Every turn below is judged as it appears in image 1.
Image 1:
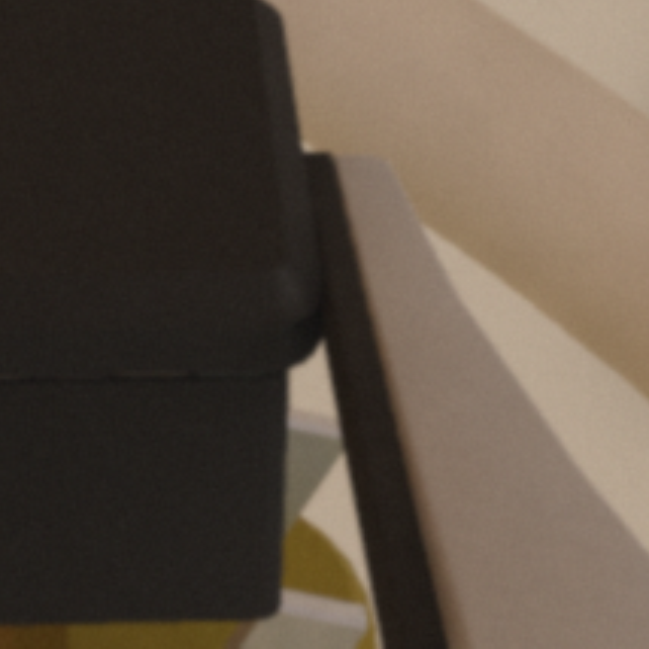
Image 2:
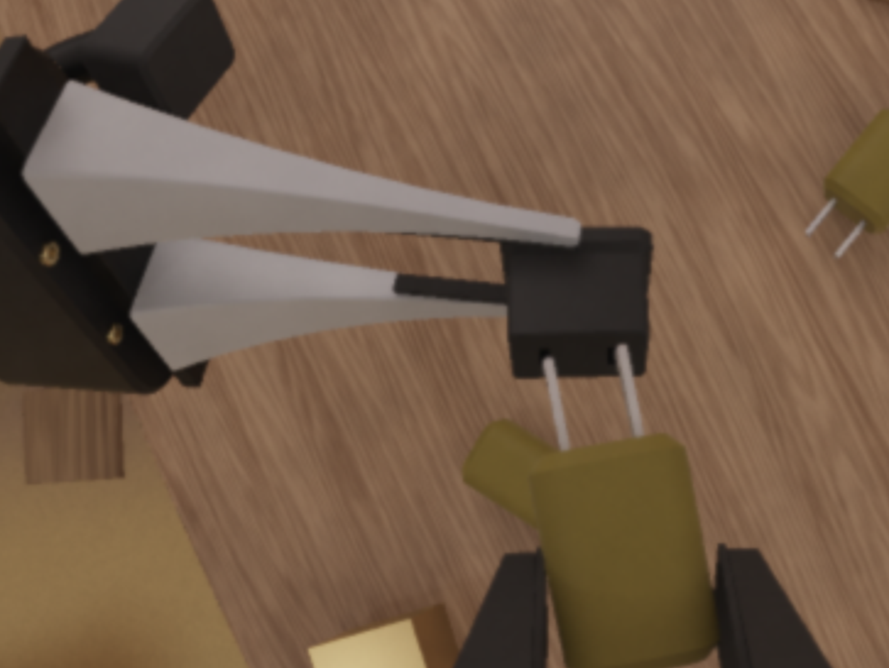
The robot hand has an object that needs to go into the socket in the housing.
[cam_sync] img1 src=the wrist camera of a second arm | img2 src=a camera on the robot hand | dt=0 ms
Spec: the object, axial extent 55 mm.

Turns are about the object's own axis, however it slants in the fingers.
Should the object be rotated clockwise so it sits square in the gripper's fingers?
Yes
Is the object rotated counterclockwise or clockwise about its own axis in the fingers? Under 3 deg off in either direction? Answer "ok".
ok
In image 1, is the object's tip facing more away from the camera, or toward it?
Toward
